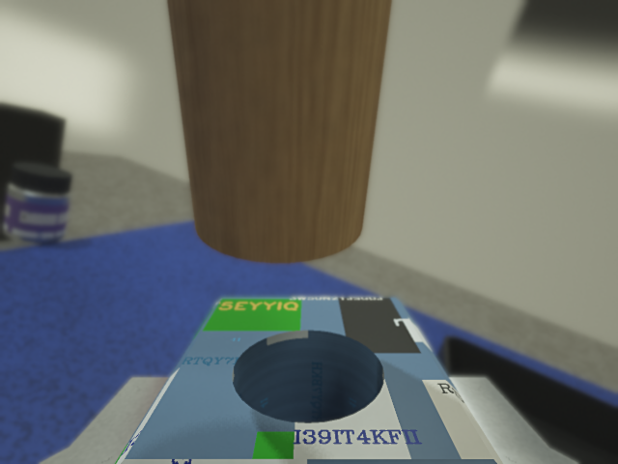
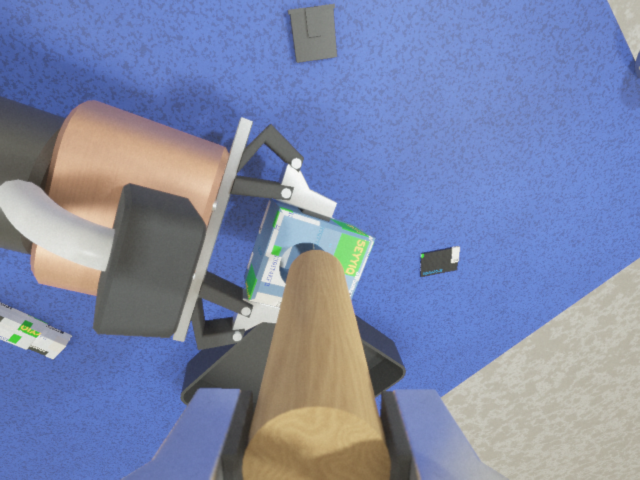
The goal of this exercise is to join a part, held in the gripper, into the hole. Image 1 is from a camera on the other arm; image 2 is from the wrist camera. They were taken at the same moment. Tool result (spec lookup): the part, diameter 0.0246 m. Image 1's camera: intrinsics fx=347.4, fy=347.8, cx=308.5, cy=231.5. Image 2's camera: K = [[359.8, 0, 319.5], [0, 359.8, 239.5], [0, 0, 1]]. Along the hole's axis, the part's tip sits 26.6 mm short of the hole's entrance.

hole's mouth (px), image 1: (308, 366)
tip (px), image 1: (280, 218)
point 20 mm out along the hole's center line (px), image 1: (308, 256)
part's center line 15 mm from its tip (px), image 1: (281, 114)
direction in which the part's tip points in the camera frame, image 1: [-0.04, 0.88, 0.47]
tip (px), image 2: (316, 277)
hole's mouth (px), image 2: (304, 266)
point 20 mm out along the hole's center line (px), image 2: (314, 281)
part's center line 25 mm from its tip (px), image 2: (316, 299)
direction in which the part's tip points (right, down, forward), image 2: [-0.01, -0.23, 0.97]
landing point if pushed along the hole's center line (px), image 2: (302, 258)
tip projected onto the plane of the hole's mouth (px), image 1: (283, 376)

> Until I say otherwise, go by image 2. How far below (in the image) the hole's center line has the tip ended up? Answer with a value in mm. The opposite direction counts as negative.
-4.8

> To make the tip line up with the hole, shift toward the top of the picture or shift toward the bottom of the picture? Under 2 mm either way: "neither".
down

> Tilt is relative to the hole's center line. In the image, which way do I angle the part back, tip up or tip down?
Tip up

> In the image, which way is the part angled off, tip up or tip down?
Tip down

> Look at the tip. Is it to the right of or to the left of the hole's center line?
left

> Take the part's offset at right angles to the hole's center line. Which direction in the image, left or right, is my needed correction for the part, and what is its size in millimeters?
Right, 1.0 mm

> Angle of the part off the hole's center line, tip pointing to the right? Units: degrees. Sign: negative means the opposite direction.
15

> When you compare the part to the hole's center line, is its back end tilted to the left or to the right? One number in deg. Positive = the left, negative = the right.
15
